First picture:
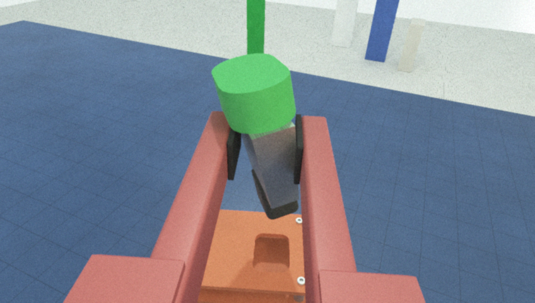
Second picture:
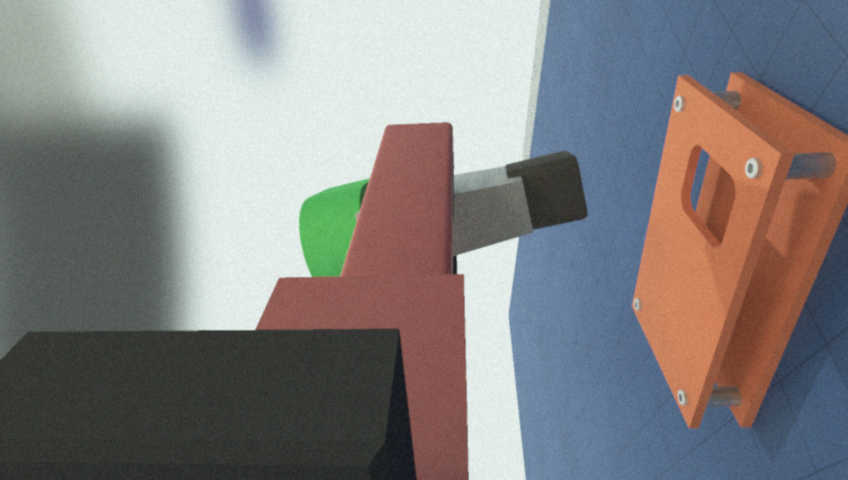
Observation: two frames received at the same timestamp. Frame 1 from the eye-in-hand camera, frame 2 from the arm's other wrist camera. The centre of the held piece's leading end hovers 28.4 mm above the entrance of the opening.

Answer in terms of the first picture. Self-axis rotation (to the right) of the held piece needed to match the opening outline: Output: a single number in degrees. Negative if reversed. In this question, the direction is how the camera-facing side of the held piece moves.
-20
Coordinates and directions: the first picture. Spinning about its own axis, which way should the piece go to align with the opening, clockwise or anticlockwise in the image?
It should go clockwise.
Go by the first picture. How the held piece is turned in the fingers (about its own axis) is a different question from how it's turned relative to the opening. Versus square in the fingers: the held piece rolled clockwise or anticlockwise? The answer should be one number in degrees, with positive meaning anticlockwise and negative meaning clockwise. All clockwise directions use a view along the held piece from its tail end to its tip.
+20
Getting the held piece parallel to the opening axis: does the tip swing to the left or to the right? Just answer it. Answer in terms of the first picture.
Left
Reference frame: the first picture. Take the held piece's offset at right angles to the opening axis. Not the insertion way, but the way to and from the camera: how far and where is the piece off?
6.3 mm too far from the camera
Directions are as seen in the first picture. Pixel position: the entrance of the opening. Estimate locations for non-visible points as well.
x=271, y=251
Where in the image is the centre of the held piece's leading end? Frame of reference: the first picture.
x=277, y=202
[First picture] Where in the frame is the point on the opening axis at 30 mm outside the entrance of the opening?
x=274, y=209
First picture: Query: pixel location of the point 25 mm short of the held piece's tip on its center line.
x=268, y=159
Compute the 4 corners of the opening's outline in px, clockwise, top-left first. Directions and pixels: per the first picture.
x=255, y=232, x=289, y=234, x=289, y=273, x=251, y=270
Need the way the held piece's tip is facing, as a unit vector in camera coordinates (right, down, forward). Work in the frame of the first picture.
[0.19, 0.82, 0.54]
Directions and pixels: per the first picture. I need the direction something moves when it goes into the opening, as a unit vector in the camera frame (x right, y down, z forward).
[-0.03, 0.82, 0.58]
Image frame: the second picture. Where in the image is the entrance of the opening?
x=705, y=195
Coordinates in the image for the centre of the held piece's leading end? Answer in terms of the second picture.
x=576, y=182
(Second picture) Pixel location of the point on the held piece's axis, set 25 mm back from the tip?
x=477, y=205
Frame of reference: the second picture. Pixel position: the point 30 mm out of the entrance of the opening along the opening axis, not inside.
x=575, y=200
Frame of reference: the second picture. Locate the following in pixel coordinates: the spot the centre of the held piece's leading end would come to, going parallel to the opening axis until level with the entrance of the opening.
x=695, y=177
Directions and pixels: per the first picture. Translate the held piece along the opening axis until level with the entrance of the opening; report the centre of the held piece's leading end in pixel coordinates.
x=275, y=242
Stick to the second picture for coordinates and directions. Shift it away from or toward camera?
Toward
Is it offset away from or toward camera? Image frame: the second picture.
Away
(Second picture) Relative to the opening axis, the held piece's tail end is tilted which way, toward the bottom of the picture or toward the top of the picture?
Down
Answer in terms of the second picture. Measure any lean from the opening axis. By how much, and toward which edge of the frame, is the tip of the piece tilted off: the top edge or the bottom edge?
10° toward the top edge
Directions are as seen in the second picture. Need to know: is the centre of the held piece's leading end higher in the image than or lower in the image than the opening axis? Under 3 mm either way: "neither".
Higher
